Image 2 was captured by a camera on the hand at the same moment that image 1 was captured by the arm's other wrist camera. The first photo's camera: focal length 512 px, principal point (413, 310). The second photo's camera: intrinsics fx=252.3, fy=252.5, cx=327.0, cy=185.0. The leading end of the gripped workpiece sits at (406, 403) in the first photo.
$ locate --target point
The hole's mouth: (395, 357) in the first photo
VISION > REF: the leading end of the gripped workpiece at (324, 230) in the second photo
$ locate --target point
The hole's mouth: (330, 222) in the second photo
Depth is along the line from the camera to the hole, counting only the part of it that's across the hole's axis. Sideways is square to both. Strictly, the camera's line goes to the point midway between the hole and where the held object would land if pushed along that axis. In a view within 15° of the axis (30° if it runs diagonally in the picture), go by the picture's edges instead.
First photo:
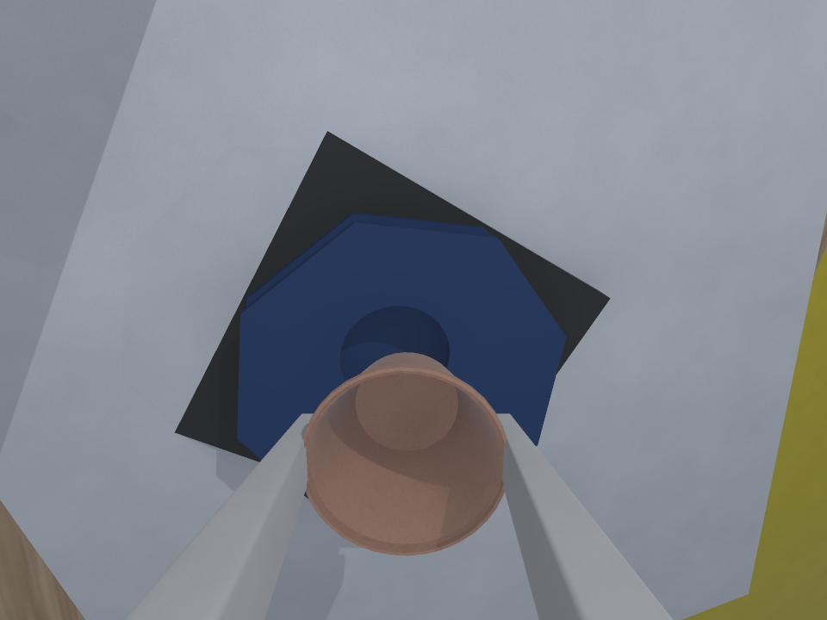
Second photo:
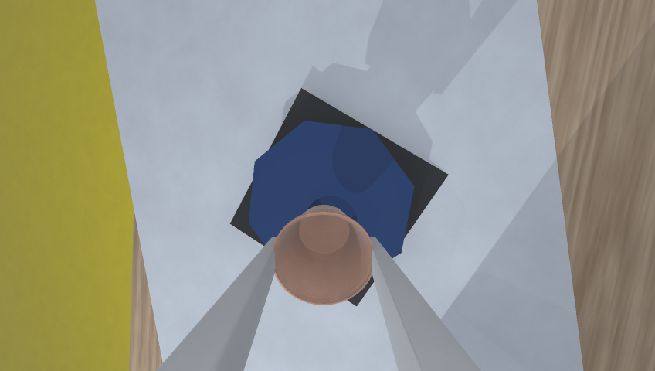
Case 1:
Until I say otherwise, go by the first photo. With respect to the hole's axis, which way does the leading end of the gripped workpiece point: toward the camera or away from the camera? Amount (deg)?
Away, 9°
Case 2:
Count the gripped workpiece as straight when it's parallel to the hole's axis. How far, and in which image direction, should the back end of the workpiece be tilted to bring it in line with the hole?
7° to the right
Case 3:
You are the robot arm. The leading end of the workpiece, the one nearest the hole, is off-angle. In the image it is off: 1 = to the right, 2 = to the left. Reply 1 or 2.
1
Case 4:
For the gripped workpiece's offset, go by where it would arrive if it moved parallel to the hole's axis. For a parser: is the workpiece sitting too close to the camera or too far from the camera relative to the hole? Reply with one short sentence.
It is too far from the camera.
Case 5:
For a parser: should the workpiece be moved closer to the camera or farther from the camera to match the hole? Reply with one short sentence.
It should be moved closer to the camera.
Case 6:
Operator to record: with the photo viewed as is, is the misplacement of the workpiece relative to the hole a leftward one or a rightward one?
Leftward
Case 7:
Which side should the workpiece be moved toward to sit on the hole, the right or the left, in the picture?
right
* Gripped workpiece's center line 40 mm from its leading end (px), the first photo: (405, 462)
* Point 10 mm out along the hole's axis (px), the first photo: (399, 368)
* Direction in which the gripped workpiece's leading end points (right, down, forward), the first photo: [0.00, -0.25, 0.97]
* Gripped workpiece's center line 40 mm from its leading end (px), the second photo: (323, 258)
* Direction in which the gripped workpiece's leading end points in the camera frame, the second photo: [0.00, -0.25, 0.97]
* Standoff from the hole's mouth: 3.2 cm
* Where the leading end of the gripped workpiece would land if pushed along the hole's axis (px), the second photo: (330, 219)
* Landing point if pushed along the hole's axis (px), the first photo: (395, 363)
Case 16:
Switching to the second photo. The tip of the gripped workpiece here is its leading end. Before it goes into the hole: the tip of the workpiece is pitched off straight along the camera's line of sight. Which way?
Toward the lens
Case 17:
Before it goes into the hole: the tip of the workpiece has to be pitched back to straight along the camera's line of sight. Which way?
Away from the lens
